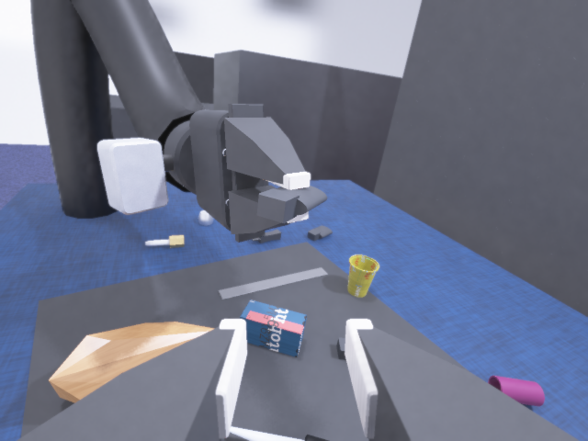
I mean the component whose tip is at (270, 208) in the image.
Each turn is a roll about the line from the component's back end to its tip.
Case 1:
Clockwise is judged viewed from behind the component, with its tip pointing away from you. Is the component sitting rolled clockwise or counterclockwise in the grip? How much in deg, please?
Counterclockwise, 5°

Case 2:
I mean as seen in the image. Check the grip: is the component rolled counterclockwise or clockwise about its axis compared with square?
Clockwise
